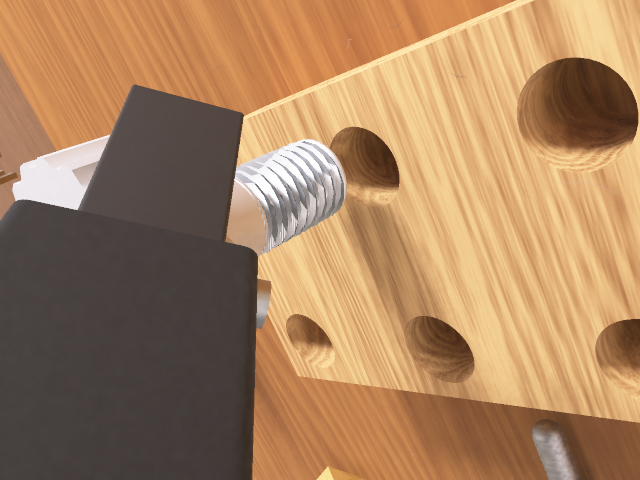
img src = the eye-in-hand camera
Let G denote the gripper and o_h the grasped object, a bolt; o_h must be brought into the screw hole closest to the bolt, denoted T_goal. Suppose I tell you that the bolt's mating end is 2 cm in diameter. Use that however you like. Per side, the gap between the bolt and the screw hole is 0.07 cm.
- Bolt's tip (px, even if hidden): [316, 177]
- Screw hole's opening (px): [362, 168]
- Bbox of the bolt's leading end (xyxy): [289, 140, 346, 212]
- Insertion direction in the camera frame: [0.64, -0.46, 0.62]
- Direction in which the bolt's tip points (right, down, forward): [0.64, -0.39, 0.67]
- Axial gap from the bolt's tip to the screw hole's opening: 9.6 mm
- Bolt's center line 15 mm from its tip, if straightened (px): [274, 203]
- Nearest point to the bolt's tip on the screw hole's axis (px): [338, 184]
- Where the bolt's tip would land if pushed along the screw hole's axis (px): [341, 162]
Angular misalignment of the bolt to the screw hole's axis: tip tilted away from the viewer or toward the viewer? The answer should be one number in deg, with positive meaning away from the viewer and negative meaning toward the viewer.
4
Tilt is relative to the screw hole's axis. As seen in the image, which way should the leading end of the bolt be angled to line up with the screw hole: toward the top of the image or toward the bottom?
top
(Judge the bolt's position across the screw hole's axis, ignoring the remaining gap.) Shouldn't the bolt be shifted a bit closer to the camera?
Yes
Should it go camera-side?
Yes.
